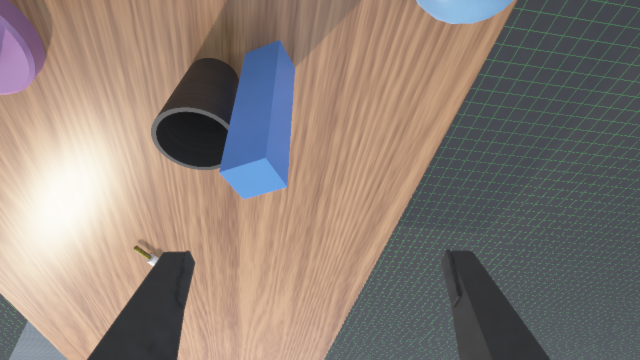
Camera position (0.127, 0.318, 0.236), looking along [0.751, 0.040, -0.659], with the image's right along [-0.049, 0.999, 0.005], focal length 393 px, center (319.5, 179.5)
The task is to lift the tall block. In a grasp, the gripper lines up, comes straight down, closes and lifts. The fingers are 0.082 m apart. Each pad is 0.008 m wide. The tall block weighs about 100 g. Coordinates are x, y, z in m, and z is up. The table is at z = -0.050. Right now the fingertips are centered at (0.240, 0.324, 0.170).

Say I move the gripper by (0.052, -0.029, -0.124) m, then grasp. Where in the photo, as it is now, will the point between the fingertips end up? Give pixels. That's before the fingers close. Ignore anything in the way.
(267, 124)

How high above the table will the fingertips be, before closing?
0.096 m

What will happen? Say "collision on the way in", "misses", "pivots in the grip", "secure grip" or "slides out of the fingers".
secure grip
